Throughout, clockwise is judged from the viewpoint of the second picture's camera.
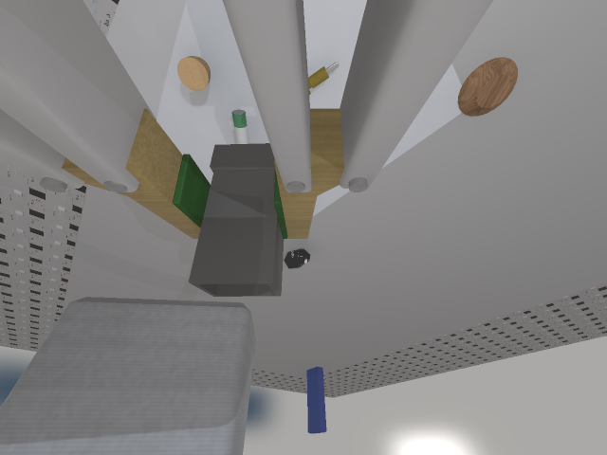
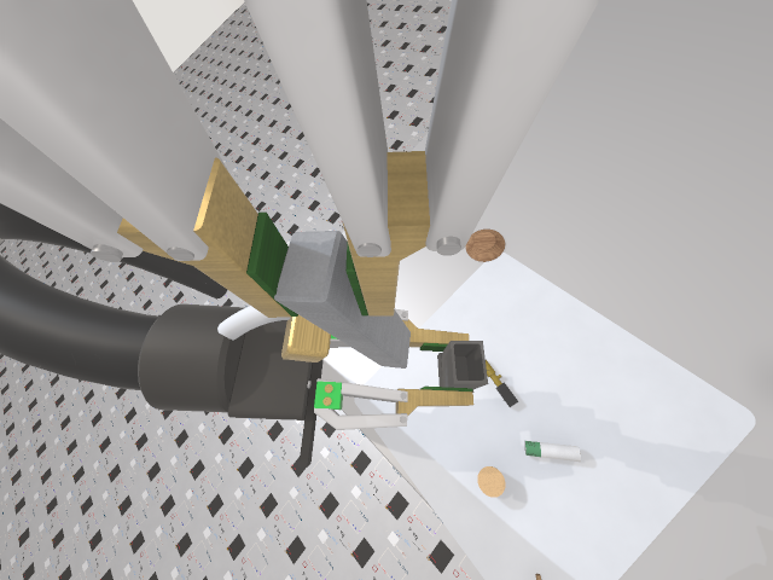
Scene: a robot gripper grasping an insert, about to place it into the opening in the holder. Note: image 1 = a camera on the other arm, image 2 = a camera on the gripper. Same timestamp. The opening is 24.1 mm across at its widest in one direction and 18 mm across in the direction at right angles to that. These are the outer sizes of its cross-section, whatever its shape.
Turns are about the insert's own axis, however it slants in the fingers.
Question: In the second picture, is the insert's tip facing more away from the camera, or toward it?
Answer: Away
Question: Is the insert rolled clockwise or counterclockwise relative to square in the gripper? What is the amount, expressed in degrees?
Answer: 8° clockwise
